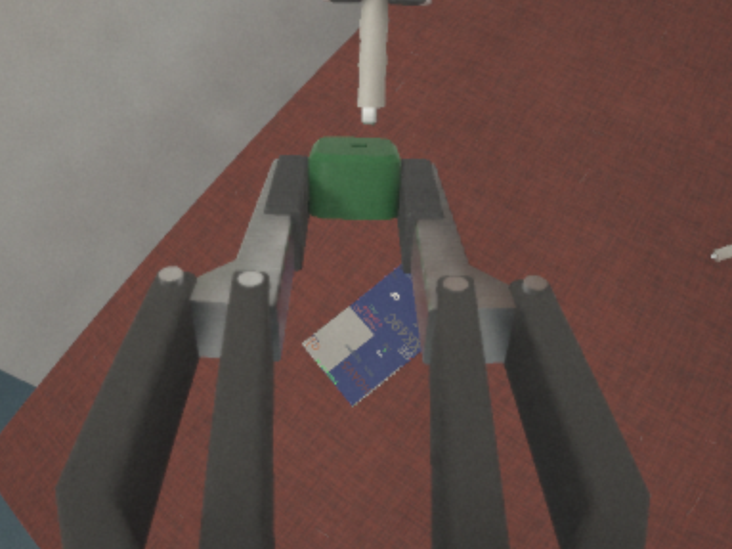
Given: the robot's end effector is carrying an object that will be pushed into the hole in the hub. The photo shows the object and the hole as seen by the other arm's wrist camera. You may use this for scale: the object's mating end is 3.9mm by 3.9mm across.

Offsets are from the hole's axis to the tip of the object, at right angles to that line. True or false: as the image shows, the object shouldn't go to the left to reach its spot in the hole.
False
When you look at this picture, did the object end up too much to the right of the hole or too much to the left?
right
